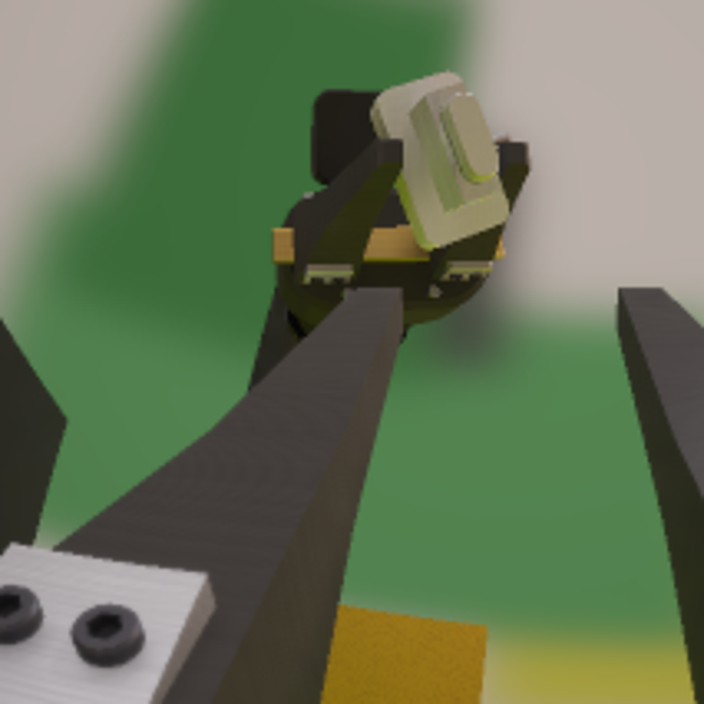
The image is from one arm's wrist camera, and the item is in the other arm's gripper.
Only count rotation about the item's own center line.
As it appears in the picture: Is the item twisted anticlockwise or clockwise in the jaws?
Anticlockwise

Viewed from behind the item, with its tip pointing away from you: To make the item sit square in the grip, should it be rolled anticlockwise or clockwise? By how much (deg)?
Anticlockwise, 19°
